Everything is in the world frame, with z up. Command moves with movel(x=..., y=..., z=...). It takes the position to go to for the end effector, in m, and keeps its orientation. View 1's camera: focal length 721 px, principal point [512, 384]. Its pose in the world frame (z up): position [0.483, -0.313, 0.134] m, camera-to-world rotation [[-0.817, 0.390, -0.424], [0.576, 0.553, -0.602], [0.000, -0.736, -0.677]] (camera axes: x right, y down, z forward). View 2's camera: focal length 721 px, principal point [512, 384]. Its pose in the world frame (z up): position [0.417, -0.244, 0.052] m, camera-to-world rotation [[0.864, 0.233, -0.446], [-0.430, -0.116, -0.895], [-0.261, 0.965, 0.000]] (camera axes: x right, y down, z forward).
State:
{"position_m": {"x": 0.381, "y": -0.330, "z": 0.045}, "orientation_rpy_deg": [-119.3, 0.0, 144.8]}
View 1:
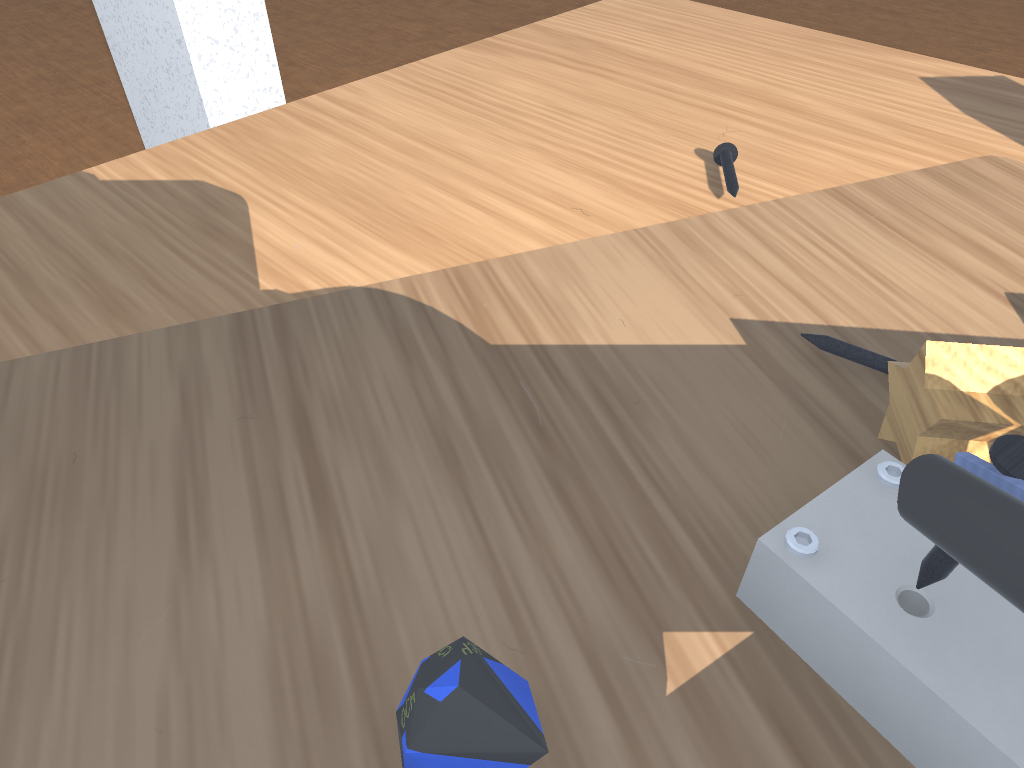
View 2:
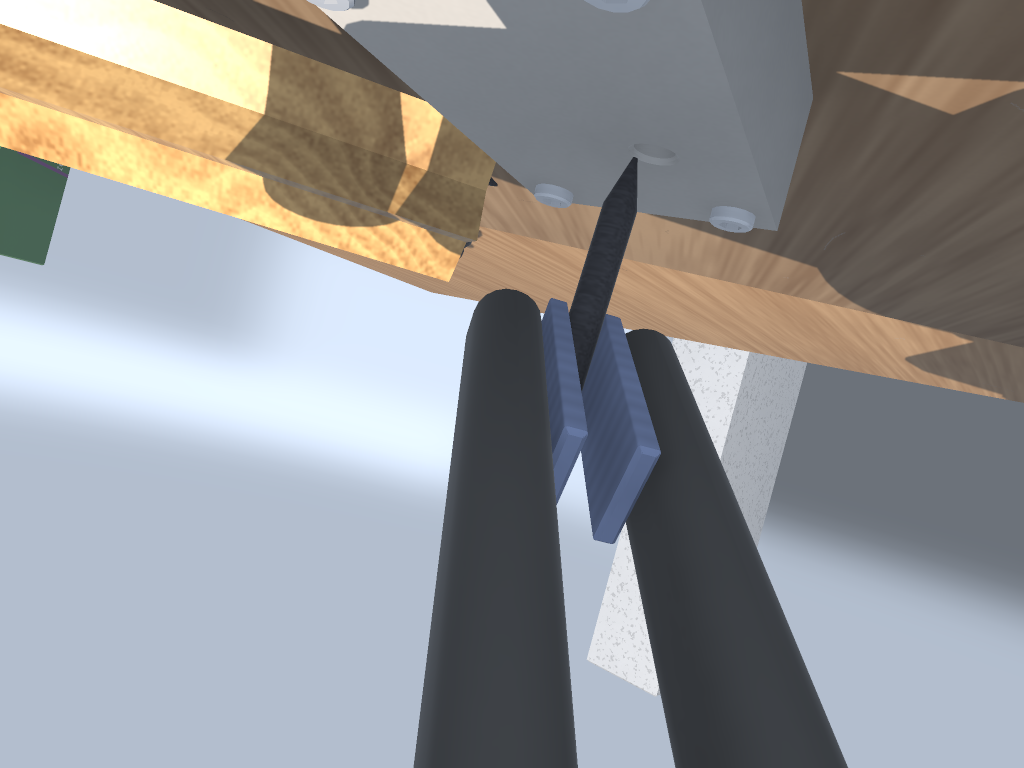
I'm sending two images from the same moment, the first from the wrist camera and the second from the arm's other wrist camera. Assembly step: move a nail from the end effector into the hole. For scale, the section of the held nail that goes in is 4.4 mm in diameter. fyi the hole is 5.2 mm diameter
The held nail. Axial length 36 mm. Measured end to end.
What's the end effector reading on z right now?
0.045

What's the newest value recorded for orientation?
[-119.3, 0.0, 144.8]

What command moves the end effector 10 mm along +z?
movel(x=0.381, y=-0.330, z=0.055)

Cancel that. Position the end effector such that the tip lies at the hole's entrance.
movel(x=0.384, y=-0.329, z=0.045)
